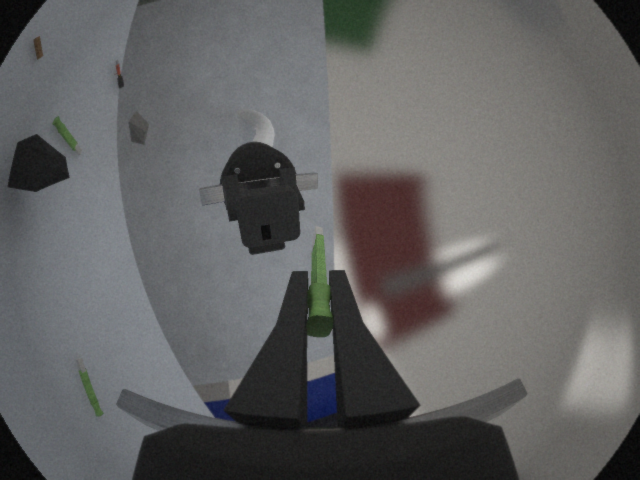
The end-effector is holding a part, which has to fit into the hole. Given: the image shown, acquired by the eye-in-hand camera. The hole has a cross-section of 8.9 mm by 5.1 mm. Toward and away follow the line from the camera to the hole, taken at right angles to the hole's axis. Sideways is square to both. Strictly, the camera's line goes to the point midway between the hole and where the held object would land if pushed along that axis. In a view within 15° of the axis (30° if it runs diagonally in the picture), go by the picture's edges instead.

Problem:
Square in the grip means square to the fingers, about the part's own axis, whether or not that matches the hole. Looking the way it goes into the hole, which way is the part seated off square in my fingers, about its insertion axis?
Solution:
Clockwise

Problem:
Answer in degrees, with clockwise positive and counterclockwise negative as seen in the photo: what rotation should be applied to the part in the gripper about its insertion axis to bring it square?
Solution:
-15°

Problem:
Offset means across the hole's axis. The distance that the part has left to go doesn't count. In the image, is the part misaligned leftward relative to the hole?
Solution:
No

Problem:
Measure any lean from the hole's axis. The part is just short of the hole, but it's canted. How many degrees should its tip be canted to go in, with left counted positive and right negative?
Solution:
+17°

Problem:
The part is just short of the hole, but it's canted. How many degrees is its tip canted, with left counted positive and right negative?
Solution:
-17°

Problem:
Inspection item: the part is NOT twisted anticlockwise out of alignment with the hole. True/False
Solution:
True
